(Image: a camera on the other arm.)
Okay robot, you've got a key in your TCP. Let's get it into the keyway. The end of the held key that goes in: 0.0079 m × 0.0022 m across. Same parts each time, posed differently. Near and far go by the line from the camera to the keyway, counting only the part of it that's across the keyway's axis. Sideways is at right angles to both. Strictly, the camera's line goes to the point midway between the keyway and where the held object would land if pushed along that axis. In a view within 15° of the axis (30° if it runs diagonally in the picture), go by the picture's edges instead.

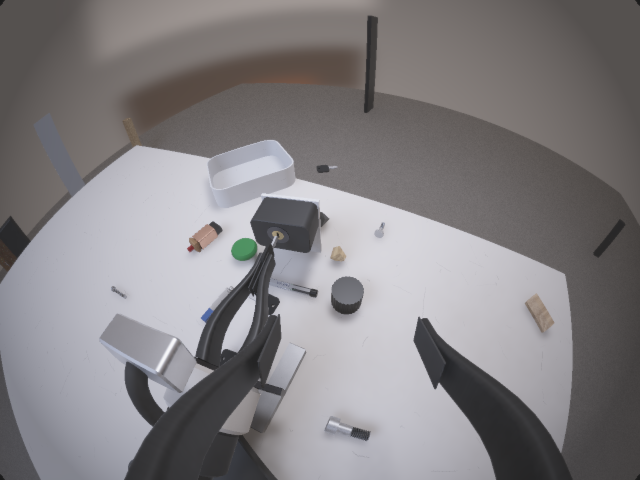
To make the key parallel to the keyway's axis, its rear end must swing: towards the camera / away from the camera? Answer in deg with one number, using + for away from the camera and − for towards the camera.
0
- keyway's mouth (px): (277, 235)

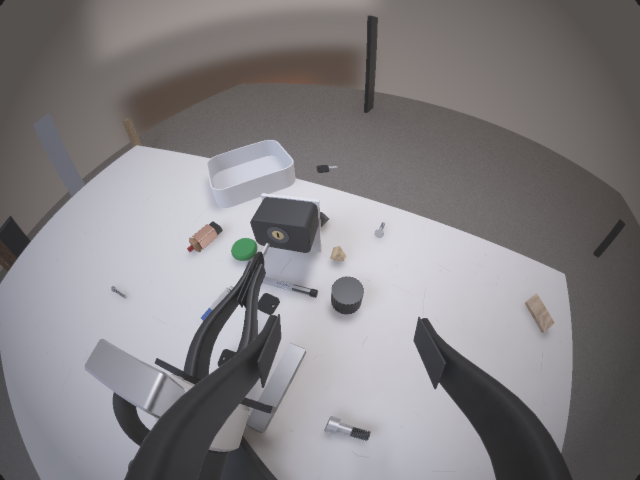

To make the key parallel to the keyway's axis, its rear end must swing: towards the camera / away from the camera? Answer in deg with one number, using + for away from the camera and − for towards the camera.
+1
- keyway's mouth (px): (277, 235)

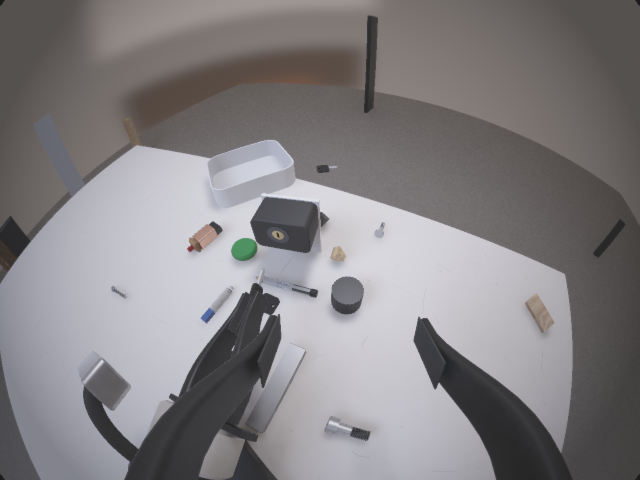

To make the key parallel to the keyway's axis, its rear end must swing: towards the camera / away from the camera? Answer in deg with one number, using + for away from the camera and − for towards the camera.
-13
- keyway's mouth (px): (277, 235)

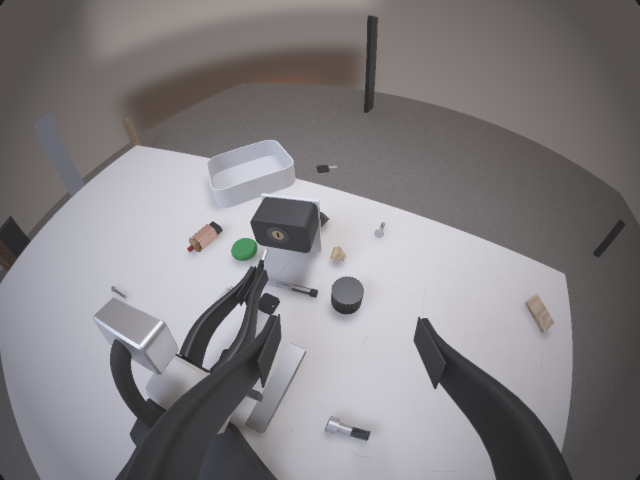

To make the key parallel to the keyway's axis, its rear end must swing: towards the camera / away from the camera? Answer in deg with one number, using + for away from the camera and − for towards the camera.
-7
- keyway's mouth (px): (277, 235)

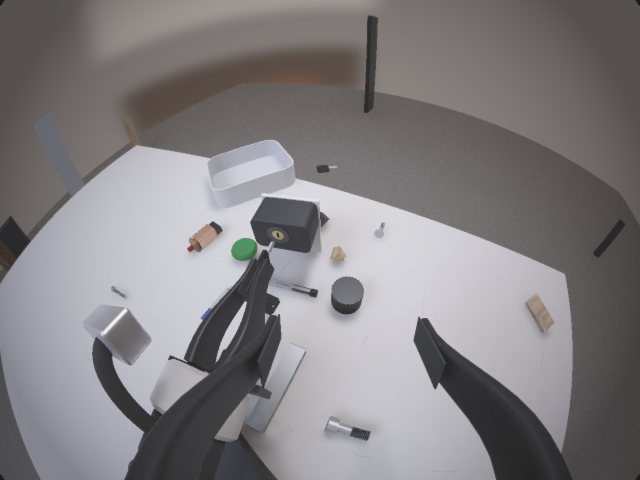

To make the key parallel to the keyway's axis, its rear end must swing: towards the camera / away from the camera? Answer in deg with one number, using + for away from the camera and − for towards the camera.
-1
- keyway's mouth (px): (277, 235)

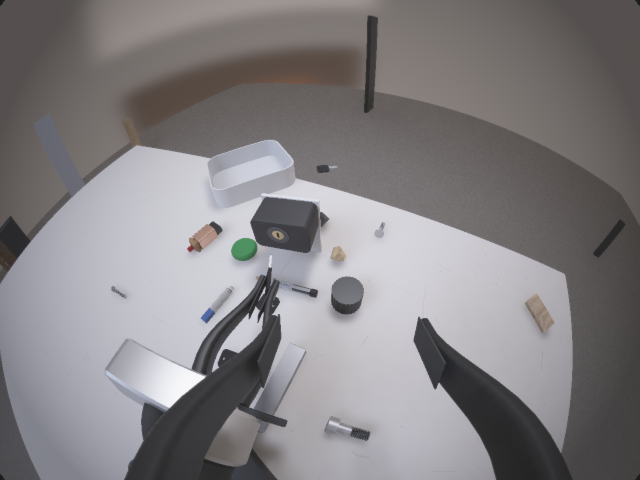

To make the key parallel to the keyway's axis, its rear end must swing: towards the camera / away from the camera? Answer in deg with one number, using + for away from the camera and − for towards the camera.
-5
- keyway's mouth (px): (277, 235)

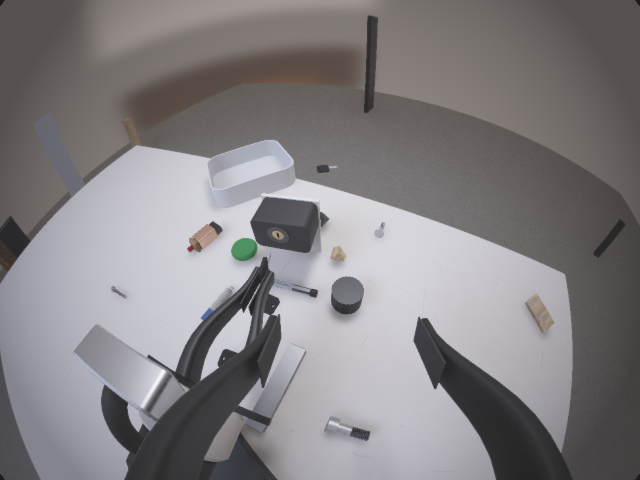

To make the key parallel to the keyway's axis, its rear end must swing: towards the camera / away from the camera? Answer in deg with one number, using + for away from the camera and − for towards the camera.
+20
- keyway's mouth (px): (277, 235)

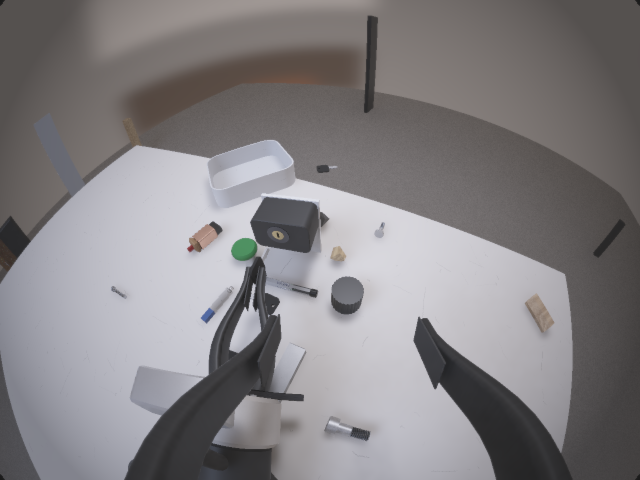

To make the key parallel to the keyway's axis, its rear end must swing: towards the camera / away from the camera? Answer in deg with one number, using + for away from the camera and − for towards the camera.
-1
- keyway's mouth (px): (277, 235)
